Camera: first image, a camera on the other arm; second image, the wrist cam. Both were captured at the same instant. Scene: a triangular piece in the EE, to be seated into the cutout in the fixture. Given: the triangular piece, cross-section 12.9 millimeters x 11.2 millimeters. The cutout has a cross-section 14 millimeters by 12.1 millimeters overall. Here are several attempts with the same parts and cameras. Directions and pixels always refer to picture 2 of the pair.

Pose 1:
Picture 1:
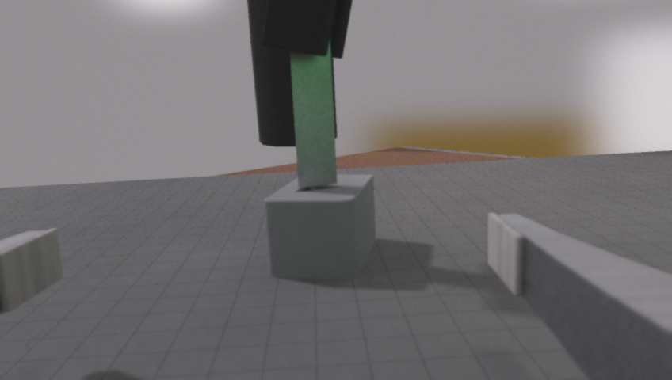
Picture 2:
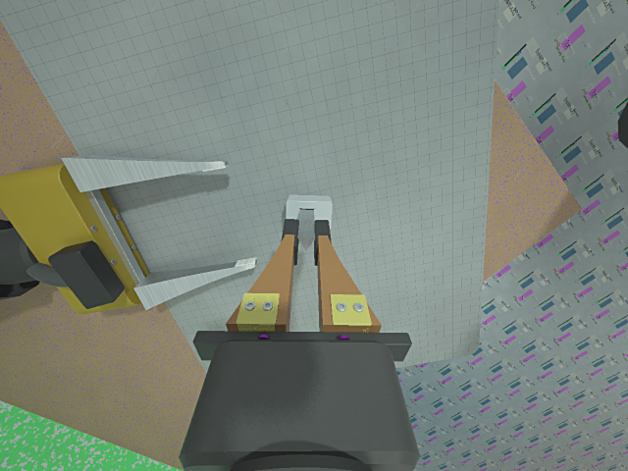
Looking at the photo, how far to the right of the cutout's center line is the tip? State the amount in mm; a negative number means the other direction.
0.0

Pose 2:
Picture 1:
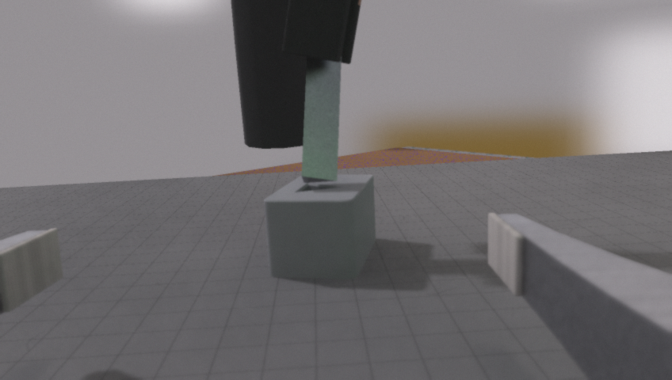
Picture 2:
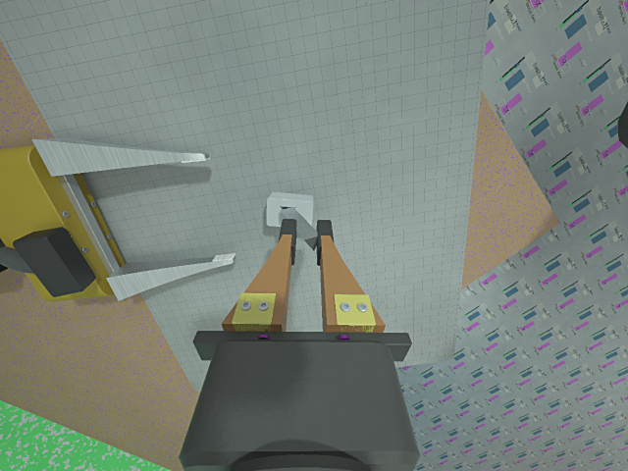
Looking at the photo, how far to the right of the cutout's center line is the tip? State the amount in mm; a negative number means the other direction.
-0.3
